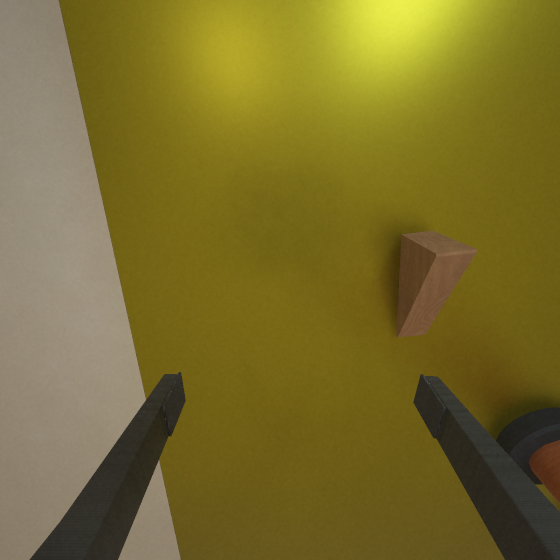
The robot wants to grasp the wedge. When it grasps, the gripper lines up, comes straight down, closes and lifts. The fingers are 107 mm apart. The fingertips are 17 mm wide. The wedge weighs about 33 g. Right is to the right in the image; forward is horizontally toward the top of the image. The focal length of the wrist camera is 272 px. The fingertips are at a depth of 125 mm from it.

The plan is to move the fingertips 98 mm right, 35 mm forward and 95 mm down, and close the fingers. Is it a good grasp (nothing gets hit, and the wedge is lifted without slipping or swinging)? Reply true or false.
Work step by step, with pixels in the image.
Open fingertips: [353, 252] and [499, 254]
Their height above the table: 9 mm
Way in: clear.
The fingers overlap it by 39 mm from their tips.
Width at the pads: 24 mm
Once gripped, the pads press on it head-on.
Weight: about 33 g
Center of mass: [424, 280], 18 mm horizontally from the middle of where it's gripped
The pads can hold that.
Answer: true

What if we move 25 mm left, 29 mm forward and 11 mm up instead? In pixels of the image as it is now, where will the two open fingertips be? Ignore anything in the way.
[99, 348] and [380, 351]

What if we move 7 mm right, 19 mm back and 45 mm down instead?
[222, 356] and [389, 357]

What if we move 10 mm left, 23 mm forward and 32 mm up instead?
[109, 405] and [445, 408]

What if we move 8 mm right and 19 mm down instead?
[210, 359] and [414, 360]
